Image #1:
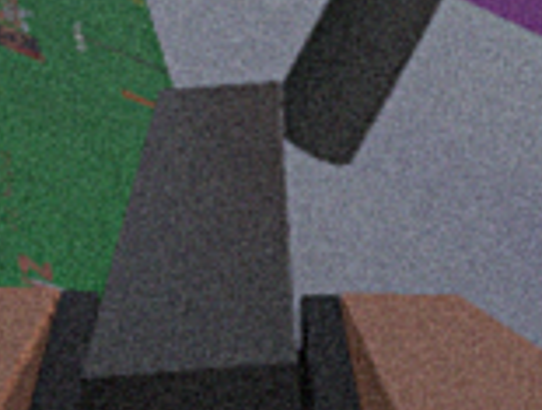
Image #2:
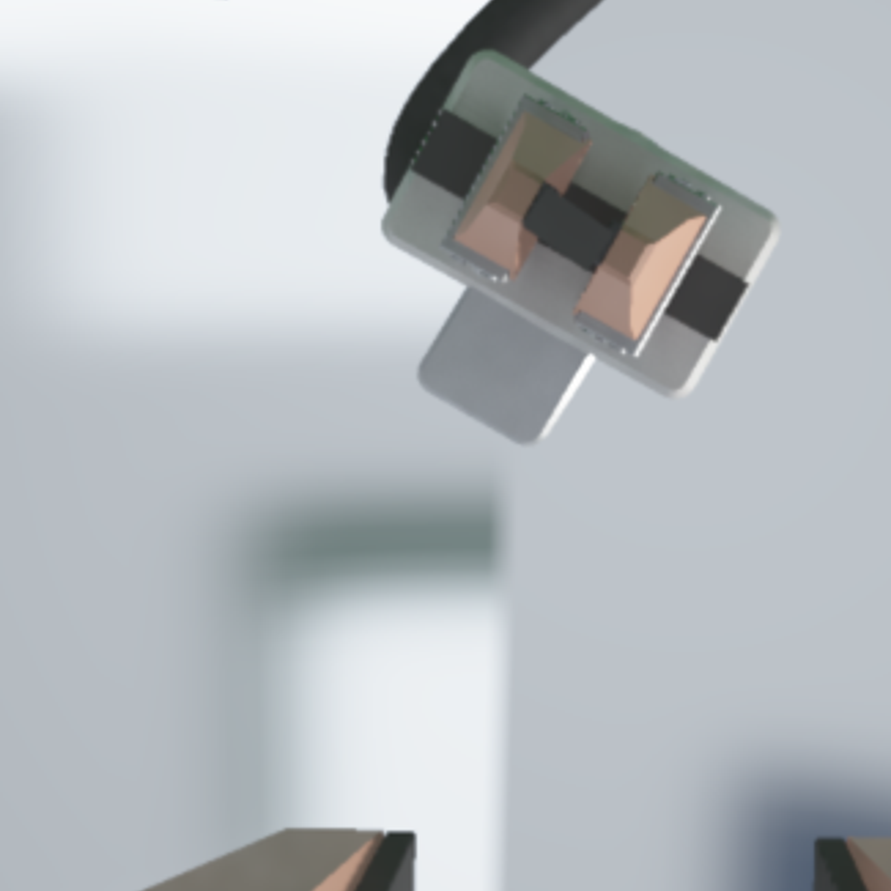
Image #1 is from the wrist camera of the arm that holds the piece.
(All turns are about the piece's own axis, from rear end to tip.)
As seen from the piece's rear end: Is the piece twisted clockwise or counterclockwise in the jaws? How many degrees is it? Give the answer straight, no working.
6 degrees counterclockwise

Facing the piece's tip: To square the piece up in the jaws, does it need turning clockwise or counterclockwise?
counterclockwise

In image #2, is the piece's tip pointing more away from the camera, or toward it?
toward

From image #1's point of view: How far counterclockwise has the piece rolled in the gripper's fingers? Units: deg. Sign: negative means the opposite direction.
6
